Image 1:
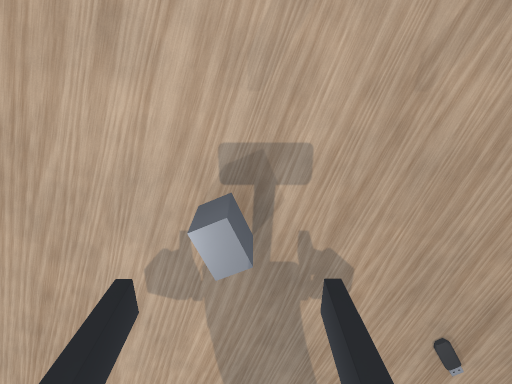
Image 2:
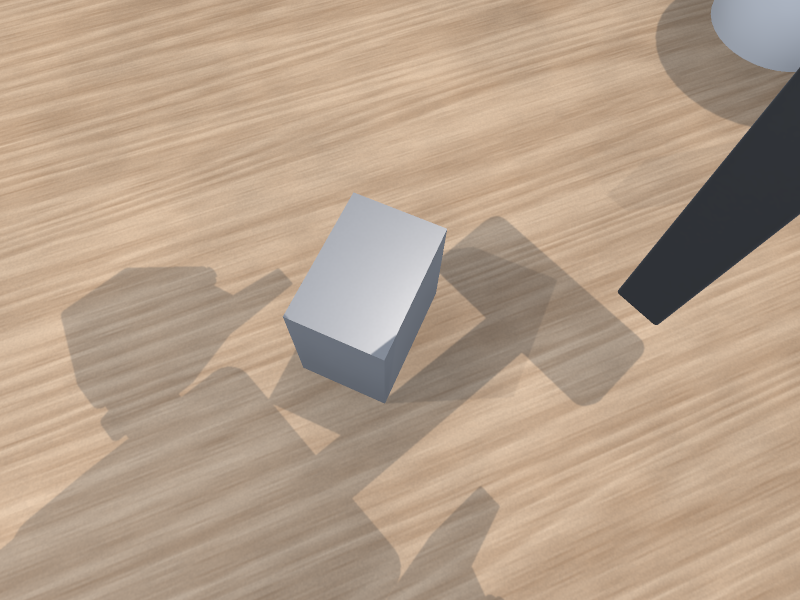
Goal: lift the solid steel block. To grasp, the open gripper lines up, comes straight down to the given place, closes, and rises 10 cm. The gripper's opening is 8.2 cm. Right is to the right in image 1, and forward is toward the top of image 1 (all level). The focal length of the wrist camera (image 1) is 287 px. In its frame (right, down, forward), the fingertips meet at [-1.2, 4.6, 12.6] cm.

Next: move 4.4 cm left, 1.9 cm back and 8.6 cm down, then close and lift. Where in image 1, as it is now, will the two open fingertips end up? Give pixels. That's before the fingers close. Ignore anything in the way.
[124, 234] and [234, 234]

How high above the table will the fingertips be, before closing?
1.6 cm

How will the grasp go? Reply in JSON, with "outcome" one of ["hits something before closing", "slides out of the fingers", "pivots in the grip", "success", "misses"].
{"outcome": "hits something before closing"}

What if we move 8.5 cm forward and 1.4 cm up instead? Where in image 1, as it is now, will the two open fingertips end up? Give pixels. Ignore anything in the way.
[70, 93] and [358, 94]
